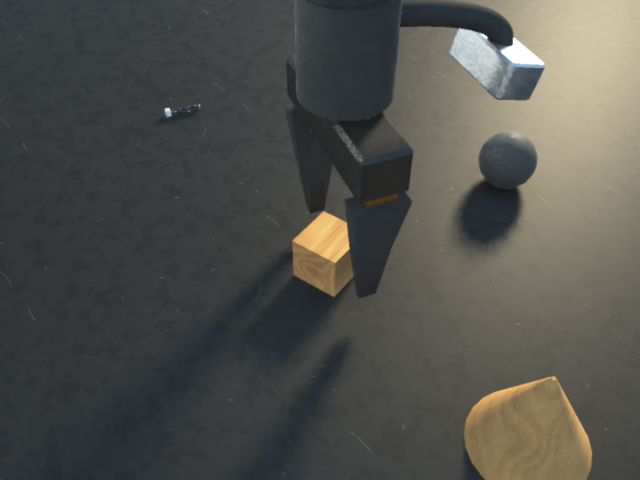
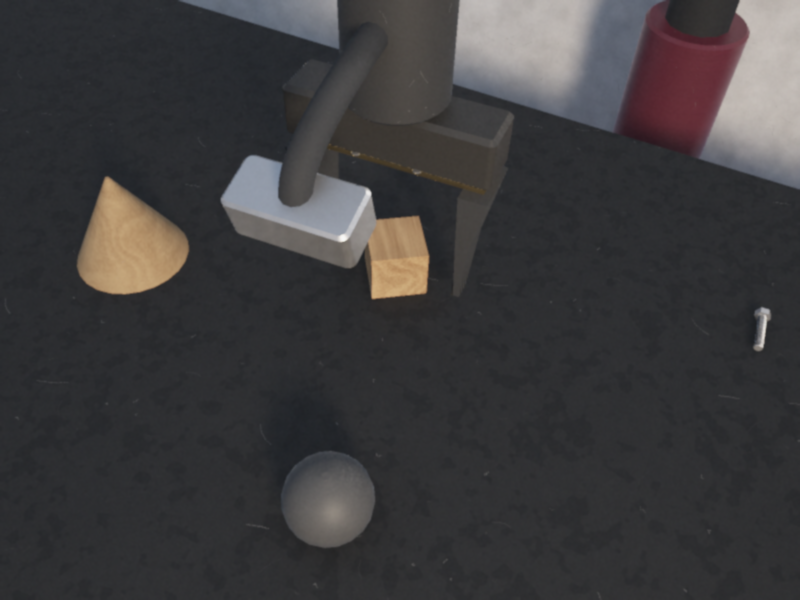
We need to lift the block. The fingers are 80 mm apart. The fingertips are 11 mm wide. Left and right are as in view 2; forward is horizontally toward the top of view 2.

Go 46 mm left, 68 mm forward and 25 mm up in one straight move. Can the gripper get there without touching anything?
No
